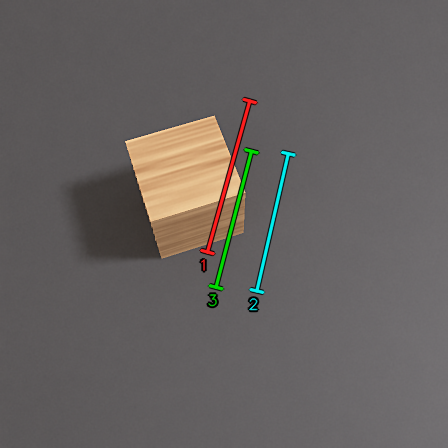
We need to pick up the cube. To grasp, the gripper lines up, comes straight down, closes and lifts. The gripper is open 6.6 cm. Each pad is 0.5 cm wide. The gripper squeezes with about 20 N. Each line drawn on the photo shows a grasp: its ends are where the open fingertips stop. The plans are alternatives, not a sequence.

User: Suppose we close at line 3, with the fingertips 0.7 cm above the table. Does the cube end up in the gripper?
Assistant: No

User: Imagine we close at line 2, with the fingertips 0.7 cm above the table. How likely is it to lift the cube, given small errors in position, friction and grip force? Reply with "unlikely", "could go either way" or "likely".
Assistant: unlikely
